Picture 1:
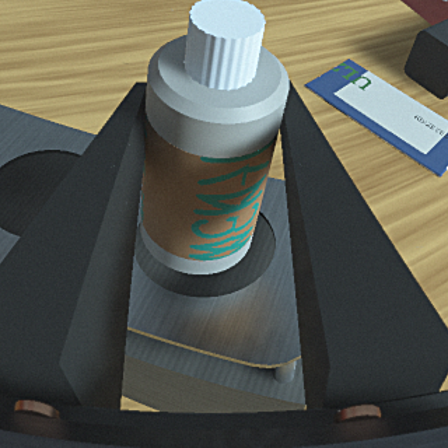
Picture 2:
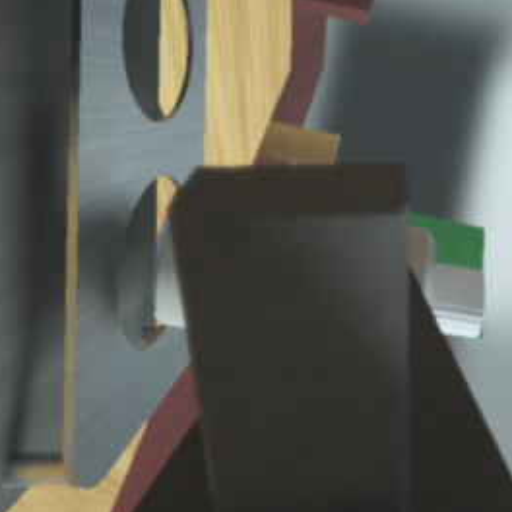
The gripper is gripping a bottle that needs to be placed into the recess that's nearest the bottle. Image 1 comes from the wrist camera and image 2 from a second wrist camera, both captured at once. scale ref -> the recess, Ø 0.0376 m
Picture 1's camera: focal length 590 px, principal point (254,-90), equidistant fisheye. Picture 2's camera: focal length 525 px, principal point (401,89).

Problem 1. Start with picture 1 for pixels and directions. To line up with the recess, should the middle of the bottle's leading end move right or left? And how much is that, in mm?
Right, 2.0 mm

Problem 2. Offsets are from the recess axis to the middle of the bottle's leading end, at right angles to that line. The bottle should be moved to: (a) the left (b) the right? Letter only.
b
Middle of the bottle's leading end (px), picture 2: (178,255)
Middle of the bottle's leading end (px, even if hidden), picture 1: (195,233)
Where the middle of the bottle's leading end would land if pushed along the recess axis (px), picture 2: (154,254)
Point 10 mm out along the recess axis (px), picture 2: (202,258)
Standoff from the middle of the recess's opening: 5.2 mm
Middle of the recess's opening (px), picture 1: (204,240)
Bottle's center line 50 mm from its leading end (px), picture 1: (216,92)
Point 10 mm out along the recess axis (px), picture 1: (202,217)
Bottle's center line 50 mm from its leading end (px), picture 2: (396,290)
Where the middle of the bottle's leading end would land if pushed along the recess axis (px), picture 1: (196,245)
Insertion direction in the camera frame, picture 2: [-1.00, -0.02, -0.03]

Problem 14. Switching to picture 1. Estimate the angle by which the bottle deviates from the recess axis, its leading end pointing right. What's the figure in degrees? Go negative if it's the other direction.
-7

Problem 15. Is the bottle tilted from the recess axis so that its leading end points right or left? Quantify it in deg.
Left, 7°
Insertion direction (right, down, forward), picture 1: [-0.02, 0.95, 0.32]

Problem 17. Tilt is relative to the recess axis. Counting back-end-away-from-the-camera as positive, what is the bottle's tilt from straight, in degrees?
-5 degrees

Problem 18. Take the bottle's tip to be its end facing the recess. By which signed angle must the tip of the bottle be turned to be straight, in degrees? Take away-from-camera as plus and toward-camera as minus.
-5°
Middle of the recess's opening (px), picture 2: (158,257)
